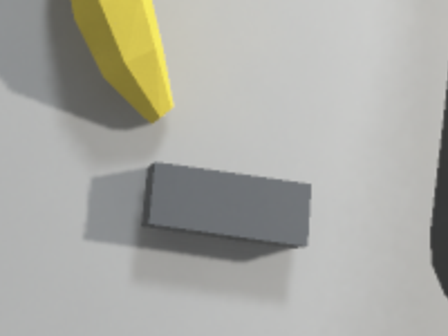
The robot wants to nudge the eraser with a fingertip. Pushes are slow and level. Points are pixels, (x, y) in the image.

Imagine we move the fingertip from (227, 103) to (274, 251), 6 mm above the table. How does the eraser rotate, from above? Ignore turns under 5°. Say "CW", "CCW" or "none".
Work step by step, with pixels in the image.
In the image, it goes mostly down.
The center of mass is at (225, 205).
The push's line passes right of the center of mass.
Pushing down, right of the center of mass, turns it clockwise.
Answer: CW
